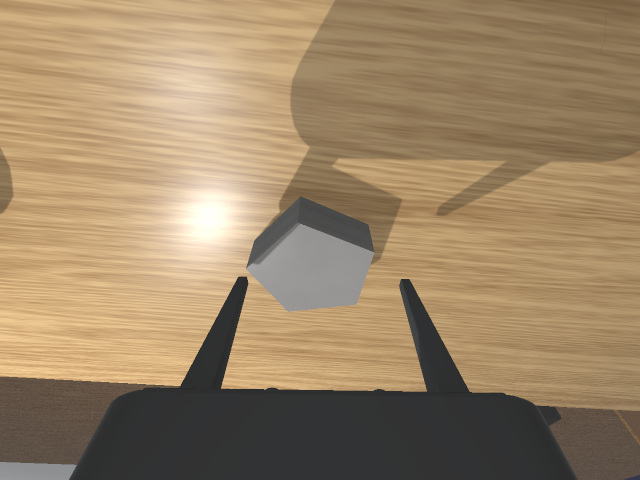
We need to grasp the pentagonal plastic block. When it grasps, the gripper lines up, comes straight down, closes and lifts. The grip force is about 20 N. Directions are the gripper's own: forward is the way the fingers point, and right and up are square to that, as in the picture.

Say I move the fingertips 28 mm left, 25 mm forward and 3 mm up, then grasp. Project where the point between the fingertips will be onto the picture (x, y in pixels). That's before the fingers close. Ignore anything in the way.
(276, 244)

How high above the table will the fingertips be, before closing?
8 mm

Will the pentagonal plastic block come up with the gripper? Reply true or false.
false

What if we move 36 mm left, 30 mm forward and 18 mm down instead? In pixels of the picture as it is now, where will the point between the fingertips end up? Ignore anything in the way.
(267, 264)

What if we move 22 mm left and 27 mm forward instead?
(287, 246)

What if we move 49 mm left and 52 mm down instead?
(246, 335)
